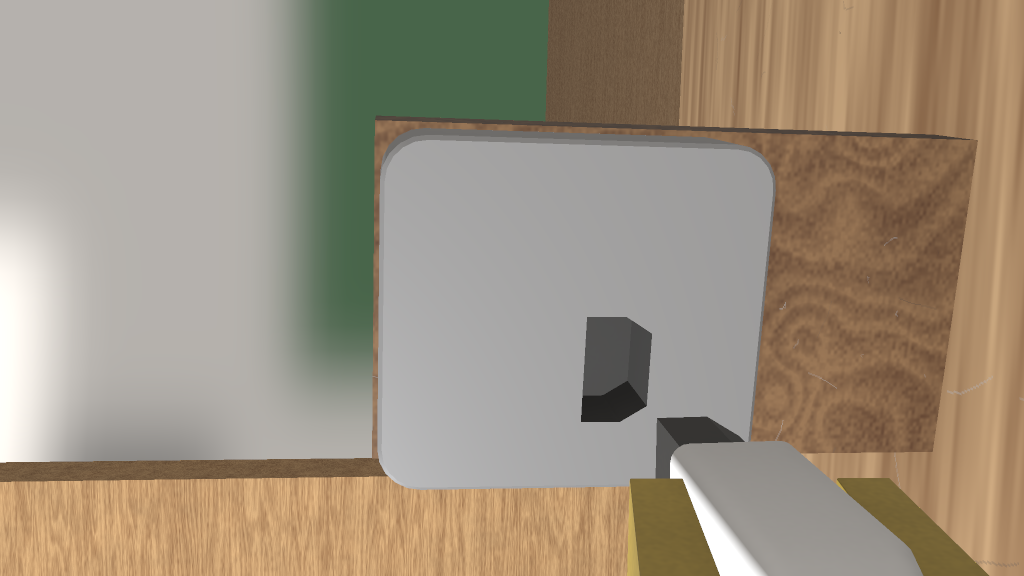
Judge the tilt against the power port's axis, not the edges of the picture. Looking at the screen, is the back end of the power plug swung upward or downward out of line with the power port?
upward

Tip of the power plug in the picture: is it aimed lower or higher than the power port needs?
lower

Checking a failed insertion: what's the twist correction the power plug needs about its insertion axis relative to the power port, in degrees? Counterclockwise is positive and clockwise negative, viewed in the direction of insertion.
-2°

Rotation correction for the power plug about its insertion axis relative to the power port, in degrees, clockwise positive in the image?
+2

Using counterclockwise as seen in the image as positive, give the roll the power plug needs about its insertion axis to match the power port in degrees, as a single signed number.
-2

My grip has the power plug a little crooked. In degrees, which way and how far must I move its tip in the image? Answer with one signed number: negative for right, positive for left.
2°

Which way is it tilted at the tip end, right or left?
right

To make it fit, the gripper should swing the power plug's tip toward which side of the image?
Left

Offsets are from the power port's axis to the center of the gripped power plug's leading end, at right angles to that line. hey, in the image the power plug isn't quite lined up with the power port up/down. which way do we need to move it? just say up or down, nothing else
up
